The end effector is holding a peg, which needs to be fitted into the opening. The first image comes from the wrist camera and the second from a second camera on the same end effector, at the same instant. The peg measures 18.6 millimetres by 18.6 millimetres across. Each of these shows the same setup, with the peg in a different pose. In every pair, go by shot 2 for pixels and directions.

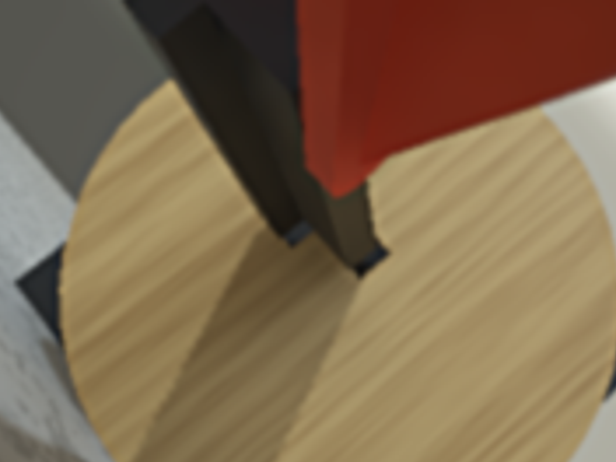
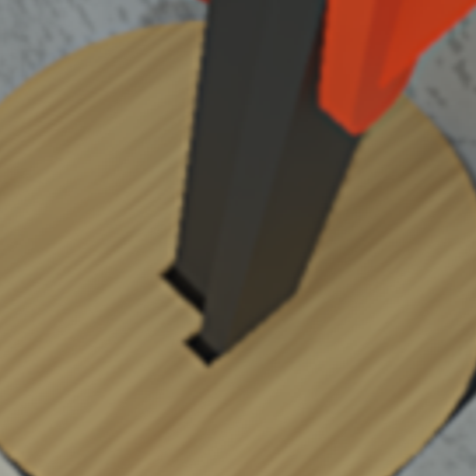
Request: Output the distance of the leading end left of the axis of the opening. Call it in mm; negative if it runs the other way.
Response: -2.3
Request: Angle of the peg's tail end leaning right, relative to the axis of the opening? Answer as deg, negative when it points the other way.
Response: 5
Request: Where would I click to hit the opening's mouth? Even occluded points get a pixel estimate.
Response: (210, 296)
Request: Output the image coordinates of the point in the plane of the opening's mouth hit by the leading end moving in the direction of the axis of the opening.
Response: (222, 297)
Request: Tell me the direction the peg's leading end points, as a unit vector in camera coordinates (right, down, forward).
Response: [-0.12, 0.37, 0.92]

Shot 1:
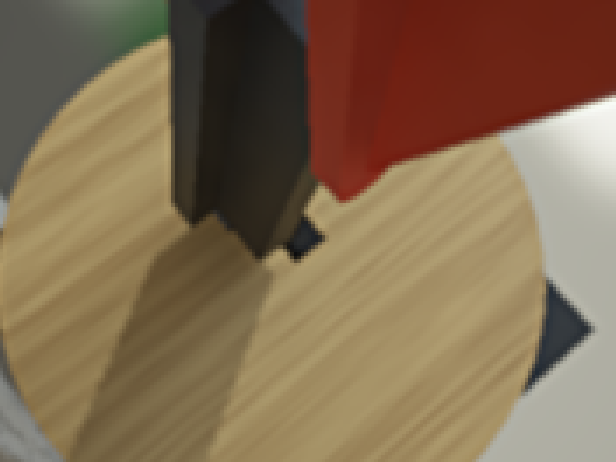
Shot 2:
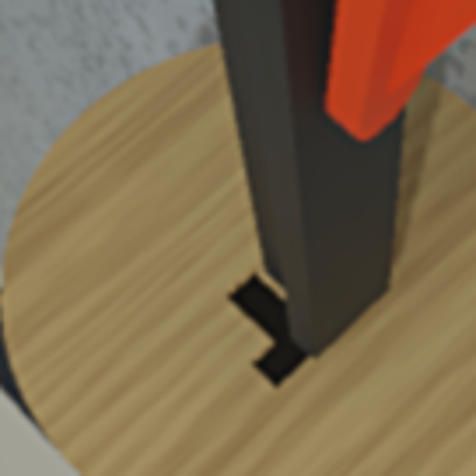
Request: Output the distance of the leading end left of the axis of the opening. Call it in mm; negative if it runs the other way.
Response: -6.3
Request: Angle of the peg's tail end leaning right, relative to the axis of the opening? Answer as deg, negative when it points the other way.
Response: -6
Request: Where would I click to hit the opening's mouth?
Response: (276, 316)
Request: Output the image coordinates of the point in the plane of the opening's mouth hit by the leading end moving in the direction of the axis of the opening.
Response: (313, 304)
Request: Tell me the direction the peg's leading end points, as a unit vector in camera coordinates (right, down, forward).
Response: [0.12, 0.36, 0.92]

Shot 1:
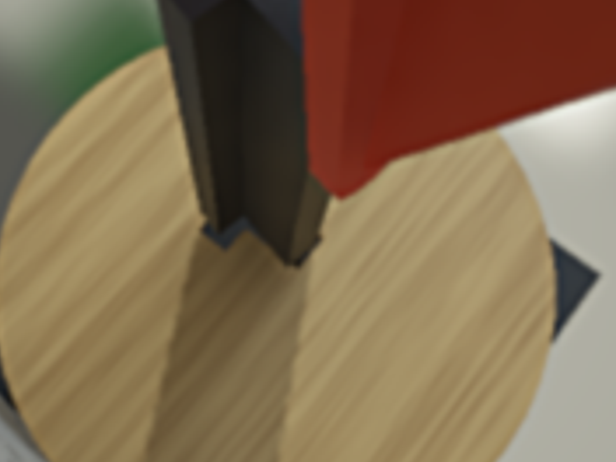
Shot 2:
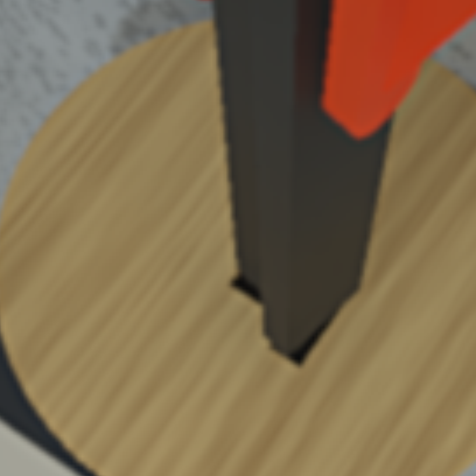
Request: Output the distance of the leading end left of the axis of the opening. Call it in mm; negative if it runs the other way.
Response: -0.1
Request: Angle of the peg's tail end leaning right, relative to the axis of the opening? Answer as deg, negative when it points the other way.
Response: -3
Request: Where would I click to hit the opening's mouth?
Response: (284, 296)
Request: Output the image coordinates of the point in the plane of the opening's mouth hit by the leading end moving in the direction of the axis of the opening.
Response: (285, 295)
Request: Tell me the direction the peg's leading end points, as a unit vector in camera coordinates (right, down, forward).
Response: [0.05, 0.36, 0.93]
